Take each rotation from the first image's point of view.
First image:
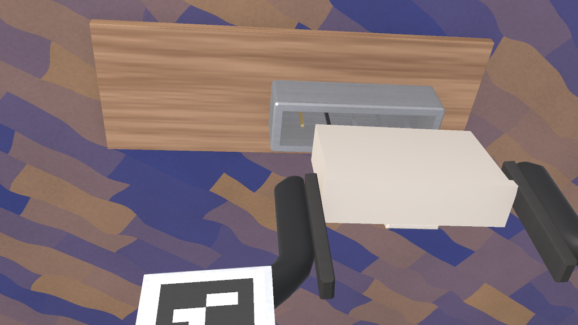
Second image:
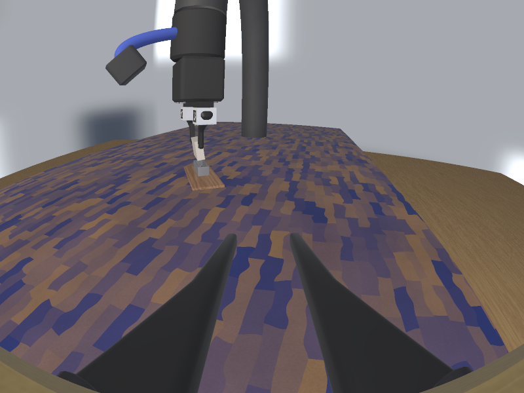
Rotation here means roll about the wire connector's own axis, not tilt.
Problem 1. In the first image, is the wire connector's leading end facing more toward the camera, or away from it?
away

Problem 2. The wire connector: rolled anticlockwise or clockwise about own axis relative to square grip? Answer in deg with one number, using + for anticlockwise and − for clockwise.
-7

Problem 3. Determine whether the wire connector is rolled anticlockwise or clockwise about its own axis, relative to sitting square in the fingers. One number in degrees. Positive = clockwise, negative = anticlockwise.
7
